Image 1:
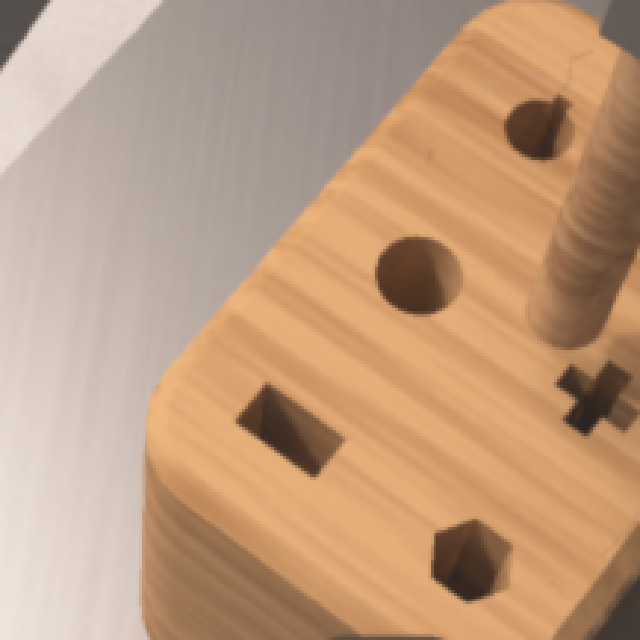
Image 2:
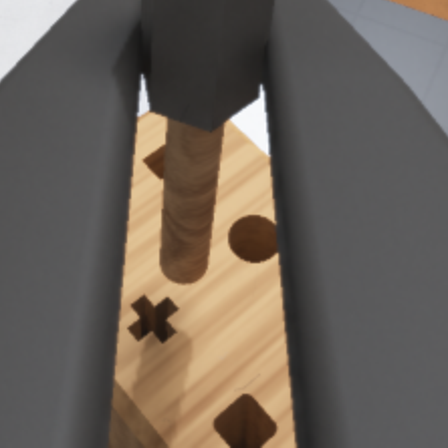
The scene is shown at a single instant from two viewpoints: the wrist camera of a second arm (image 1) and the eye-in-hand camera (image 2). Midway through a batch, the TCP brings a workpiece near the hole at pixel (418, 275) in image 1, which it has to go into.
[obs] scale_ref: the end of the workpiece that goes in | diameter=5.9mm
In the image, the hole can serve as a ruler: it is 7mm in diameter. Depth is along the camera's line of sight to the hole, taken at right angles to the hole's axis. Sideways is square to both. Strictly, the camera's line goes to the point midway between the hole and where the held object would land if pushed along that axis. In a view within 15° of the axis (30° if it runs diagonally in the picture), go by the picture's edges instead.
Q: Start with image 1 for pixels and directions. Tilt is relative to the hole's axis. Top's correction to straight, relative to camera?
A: 3° toward the camera.

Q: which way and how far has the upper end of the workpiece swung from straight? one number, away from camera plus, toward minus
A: +3°

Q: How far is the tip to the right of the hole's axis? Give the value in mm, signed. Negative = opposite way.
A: 11.3

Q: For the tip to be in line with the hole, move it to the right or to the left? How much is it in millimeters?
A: Left, 11.3 mm

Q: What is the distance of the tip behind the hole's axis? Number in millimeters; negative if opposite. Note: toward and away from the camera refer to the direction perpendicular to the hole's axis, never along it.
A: -3.5

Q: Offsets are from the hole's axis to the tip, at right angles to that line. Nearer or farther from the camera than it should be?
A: nearer
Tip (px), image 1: (565, 314)
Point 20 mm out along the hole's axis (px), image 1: (456, 143)
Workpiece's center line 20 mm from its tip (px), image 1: (627, 162)
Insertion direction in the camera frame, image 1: [0.01, 0.38, 0.93]
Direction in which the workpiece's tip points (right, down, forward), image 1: [-0.01, 0.43, 0.90]
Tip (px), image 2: (183, 261)
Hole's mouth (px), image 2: (254, 238)
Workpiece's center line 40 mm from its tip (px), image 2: (201, 56)
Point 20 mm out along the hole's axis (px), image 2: (260, 150)
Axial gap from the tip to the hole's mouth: 8.1 mm
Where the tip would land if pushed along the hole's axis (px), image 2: (184, 294)
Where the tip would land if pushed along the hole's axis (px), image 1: (544, 360)
